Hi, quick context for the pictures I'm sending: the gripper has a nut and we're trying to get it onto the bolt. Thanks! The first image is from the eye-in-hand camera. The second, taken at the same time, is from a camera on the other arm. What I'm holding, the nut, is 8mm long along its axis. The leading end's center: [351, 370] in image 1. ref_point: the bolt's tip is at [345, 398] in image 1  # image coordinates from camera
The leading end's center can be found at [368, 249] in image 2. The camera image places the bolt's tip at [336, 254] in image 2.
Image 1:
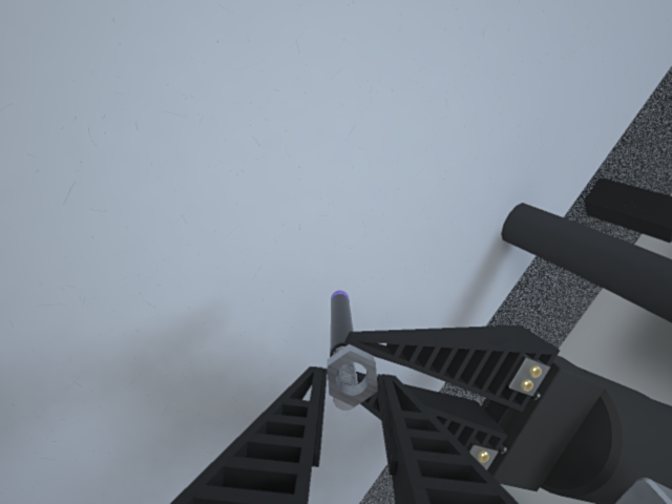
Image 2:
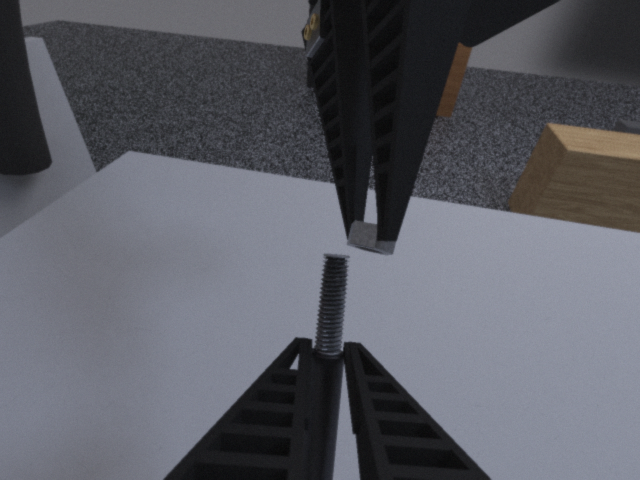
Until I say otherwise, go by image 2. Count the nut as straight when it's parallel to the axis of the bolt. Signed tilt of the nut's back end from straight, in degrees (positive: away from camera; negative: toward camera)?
+6°

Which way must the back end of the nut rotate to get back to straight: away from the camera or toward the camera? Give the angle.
Toward the camera, 6°

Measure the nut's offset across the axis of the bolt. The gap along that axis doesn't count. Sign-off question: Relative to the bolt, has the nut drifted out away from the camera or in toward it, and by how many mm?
Out away from the camera, 5.4 mm
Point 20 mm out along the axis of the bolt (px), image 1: [348, 435]
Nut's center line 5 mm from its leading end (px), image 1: [351, 375]
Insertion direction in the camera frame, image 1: [-0.01, -0.17, 0.99]
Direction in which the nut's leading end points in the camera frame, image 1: [0.00, 0.02, 1.00]
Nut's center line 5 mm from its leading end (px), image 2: [372, 236]
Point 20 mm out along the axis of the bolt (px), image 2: [342, 198]
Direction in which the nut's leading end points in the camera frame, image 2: [-0.25, 0.96, -0.09]
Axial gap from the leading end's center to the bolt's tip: 2.7 mm
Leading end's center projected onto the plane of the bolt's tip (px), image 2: [368, 257]
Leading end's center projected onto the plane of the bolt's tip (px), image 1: [350, 366]

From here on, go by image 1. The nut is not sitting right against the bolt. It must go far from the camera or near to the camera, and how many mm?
Far from the camera, by 12.3 mm.

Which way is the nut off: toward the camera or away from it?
Toward the camera, 12.3 mm.
